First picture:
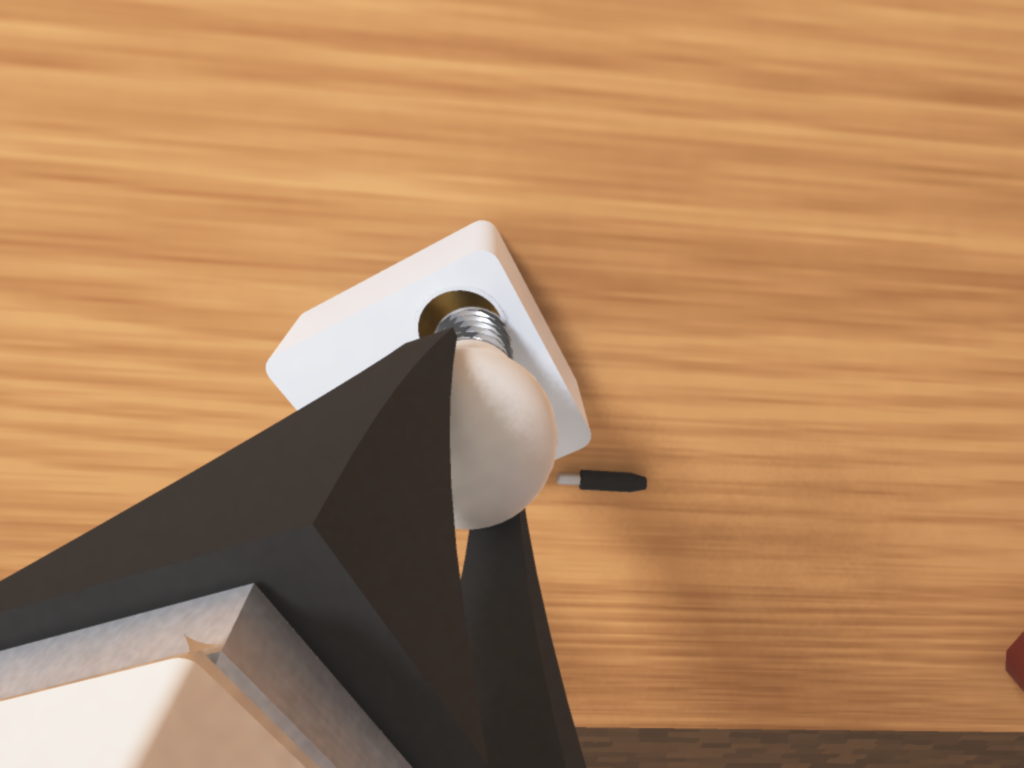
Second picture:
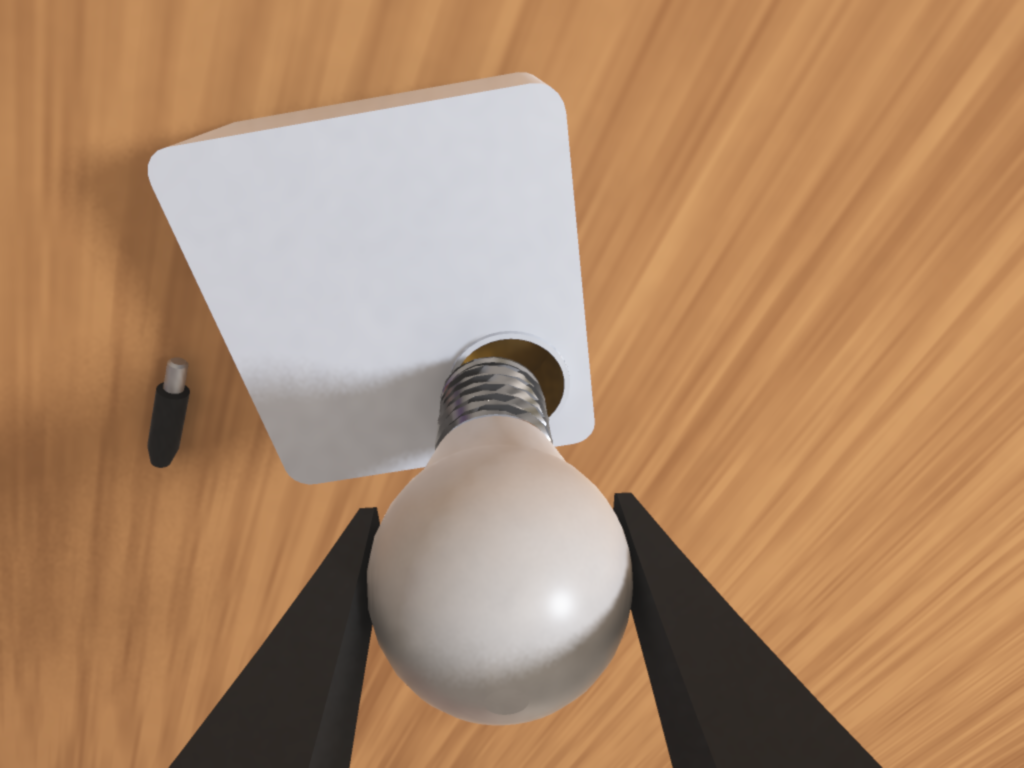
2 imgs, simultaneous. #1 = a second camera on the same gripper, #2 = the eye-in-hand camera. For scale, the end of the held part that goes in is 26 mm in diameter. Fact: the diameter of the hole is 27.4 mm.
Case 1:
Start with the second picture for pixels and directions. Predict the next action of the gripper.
Move the held part 4.6 mm right and 2.2 mm towards the camera. Then push it straight in.
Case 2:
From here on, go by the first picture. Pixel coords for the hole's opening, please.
[460, 330]
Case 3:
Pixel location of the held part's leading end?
[472, 341]
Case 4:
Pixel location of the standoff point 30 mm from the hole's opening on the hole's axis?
[456, 375]
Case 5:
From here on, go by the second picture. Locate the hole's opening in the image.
[509, 388]
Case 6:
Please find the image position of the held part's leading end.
[492, 399]
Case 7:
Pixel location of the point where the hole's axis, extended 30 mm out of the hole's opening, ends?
[517, 466]
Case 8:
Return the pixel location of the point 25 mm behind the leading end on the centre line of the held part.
[495, 463]
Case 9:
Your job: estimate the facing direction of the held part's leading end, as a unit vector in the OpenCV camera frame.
[-0.06, -0.52, 0.85]
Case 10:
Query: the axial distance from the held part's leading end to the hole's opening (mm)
1.1
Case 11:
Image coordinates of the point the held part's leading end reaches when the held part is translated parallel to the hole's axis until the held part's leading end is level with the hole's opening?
[491, 397]
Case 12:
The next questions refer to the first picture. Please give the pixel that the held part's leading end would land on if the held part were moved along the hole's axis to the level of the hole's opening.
[472, 339]
